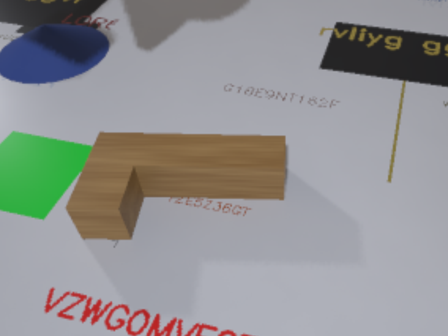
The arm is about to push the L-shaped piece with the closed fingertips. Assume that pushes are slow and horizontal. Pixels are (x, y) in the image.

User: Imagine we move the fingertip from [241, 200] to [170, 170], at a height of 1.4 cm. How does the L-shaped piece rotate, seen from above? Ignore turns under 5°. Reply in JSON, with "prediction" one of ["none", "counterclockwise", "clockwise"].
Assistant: {"prediction": "counterclockwise"}
